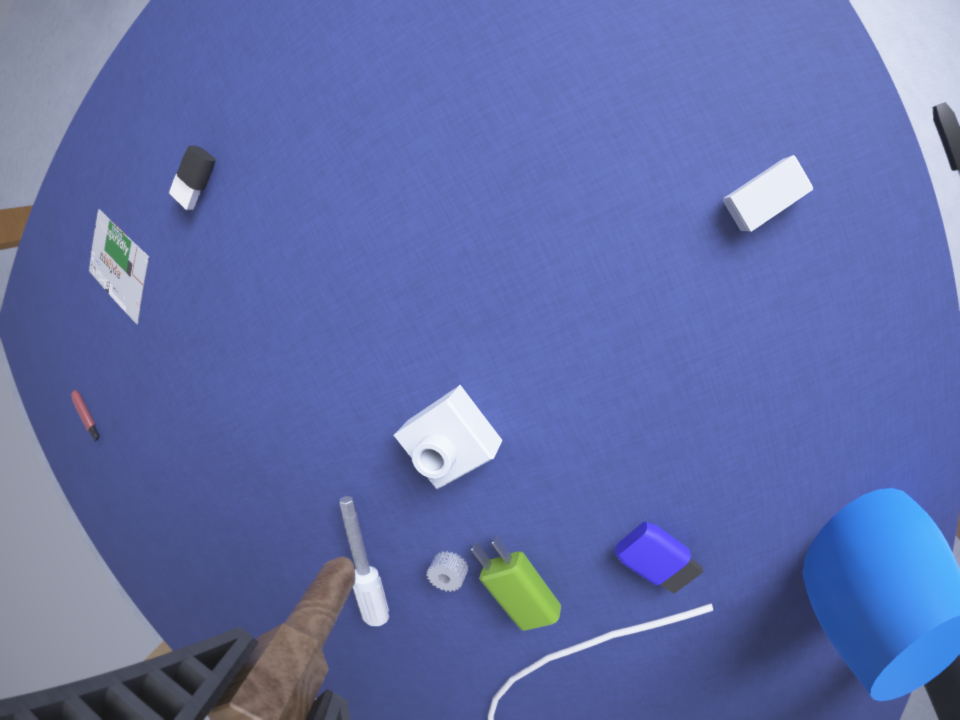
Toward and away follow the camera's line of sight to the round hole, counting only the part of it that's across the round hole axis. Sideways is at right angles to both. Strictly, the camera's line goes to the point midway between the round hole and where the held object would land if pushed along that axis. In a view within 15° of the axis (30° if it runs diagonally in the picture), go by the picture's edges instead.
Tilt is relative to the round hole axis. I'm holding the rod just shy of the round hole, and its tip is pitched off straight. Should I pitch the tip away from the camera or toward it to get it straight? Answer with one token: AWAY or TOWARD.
TOWARD
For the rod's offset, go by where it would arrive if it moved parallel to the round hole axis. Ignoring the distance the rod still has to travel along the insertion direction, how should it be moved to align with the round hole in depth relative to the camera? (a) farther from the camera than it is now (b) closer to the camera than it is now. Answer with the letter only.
a
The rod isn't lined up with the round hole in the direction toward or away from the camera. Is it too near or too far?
Too near
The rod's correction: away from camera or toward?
Away from the camera.
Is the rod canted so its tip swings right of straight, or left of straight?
Left
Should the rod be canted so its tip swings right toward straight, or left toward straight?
Right
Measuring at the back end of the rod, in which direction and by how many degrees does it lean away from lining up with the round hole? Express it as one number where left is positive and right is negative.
-4°
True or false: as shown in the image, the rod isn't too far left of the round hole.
False
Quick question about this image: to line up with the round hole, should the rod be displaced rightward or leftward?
It should be displaced rightward.
